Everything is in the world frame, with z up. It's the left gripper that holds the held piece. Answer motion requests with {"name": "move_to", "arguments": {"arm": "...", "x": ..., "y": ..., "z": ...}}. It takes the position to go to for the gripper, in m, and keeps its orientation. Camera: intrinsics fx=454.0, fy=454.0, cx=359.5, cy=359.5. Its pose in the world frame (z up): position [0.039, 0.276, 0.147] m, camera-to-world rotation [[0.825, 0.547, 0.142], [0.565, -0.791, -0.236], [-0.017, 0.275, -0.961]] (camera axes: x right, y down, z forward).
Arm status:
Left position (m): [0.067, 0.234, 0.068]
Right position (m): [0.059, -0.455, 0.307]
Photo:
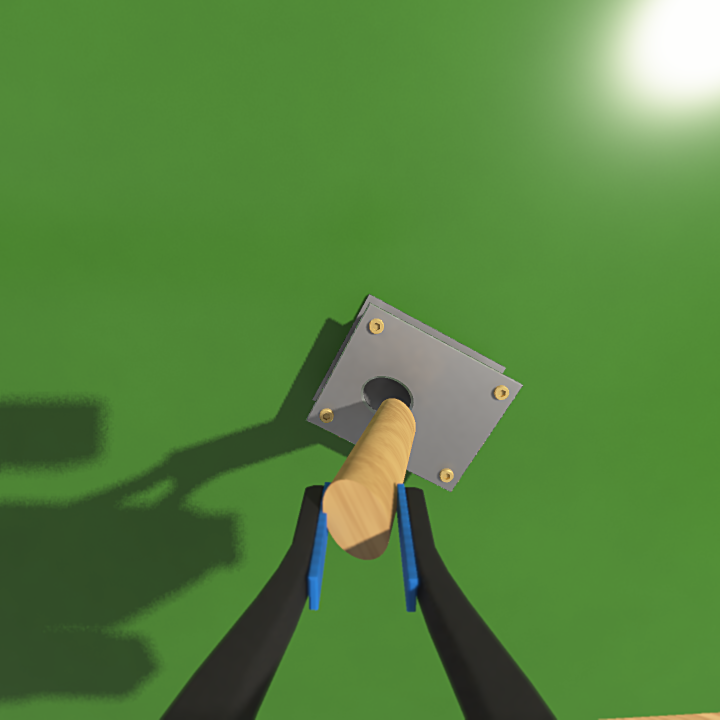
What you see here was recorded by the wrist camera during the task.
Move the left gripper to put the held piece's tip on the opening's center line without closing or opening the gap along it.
{"name": "move_to", "arguments": {"arm": "left", "x": 0.063, "y": 0.235, "z": 0.068}}
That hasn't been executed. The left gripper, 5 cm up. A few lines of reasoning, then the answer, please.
Now at [0.067, 0.234, 0.068]
Move by [0.000, 0.000, 0.050]
x: 0.067 + 0.000 = 0.067
y: 0.234 + 0.000 = 0.234
z: 0.068 + 0.050 = 0.118
Answer: {"name": "move_to", "arguments": {"arm": "left", "x": 0.067, "y": 0.234, "z": 0.118}}
